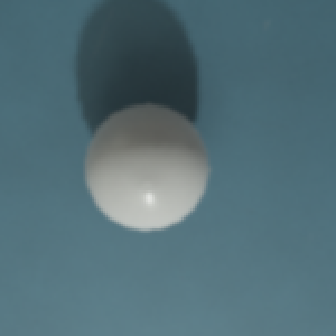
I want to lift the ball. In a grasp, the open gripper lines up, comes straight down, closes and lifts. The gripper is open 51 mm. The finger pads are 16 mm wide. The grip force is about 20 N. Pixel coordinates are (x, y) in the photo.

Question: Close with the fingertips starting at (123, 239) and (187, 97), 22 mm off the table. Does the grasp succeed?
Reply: Yes.
